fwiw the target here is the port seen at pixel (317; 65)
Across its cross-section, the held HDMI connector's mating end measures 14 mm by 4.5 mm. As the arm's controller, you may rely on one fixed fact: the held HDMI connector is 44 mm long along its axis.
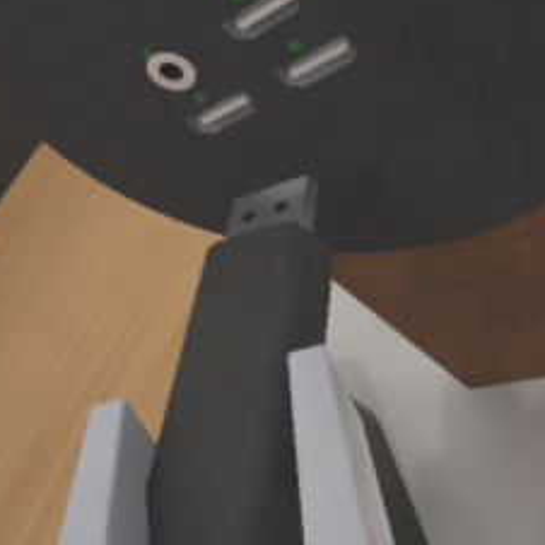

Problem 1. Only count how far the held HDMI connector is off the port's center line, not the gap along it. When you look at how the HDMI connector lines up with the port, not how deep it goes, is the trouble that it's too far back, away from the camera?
Yes
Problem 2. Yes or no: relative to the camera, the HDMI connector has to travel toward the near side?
Yes
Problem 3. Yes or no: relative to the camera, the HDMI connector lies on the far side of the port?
Yes
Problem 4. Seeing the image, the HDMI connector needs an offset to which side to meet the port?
The right
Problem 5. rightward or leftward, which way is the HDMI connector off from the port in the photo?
leftward
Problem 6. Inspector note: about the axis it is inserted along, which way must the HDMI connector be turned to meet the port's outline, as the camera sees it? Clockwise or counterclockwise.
counterclockwise
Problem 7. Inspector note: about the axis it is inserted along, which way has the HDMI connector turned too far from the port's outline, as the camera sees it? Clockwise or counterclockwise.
clockwise
